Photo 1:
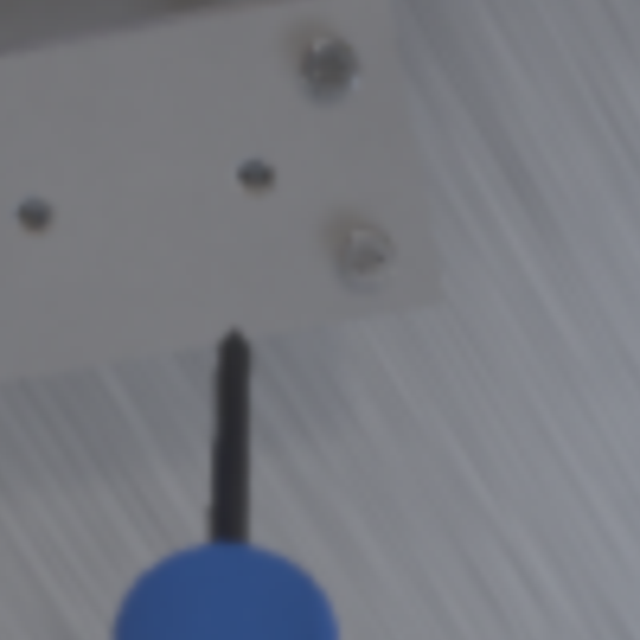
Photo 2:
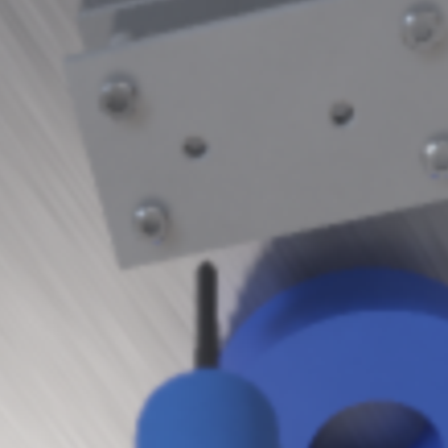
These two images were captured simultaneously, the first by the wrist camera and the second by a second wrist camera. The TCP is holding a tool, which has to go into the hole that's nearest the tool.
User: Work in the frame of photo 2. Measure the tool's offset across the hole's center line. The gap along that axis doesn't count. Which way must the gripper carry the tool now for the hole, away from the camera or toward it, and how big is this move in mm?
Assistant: Toward the camera, 0.9 mm.
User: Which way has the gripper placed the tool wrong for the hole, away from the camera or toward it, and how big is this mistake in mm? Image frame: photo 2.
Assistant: Away from the camera, 0.9 mm.
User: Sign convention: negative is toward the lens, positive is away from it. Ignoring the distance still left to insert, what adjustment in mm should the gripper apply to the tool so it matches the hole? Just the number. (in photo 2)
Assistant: -0.9
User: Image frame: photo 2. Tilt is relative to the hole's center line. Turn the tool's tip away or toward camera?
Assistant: toward
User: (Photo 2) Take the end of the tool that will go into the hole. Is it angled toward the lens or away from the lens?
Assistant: Away from the lens
